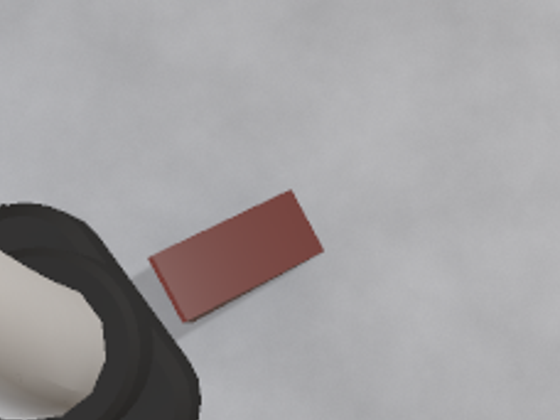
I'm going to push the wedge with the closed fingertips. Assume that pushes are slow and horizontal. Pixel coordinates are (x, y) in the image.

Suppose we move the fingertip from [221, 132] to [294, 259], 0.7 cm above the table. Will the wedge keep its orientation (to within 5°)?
No

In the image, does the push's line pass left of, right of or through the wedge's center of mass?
Right of it

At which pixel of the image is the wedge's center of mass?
[219, 265]

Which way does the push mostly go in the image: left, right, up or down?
down
